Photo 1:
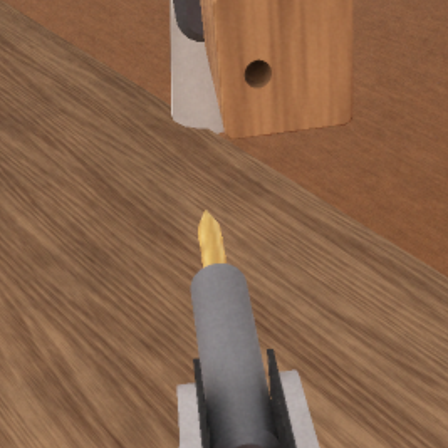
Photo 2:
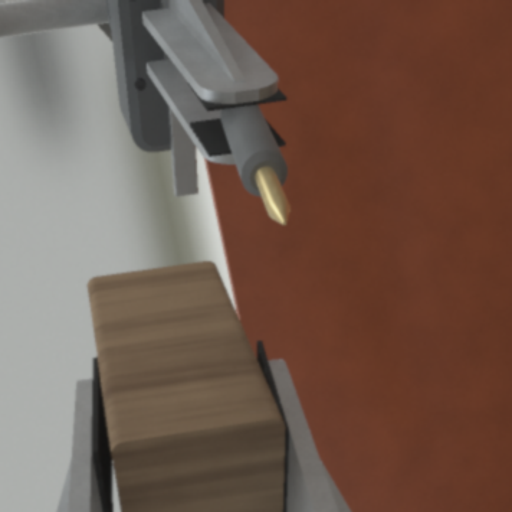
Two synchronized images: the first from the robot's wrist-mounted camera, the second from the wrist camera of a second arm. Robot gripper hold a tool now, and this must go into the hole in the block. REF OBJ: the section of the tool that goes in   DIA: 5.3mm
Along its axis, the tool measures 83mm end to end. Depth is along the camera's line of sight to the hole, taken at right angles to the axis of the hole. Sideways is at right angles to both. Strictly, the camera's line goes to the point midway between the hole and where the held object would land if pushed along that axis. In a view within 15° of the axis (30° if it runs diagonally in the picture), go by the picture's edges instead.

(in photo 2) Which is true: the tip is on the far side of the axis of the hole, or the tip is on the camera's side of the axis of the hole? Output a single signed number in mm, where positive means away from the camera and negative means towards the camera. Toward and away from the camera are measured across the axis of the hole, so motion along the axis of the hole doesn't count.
-4
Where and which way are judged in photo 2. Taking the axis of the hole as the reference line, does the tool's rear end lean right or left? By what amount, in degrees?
5 deg right
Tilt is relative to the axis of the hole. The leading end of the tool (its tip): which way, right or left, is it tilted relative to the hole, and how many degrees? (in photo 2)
Left, 5°
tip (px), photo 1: (206, 211)
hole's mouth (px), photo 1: (258, 74)
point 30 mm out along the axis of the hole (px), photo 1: (275, 124)
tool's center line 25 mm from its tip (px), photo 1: (215, 271)
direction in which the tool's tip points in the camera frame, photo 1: [-0.09, -0.71, 0.70]
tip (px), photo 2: (284, 223)
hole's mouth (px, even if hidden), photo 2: (160, 299)
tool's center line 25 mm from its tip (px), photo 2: (268, 182)
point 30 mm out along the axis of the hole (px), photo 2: (145, 244)
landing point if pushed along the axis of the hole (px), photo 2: (284, 223)
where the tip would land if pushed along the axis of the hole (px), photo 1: (206, 211)
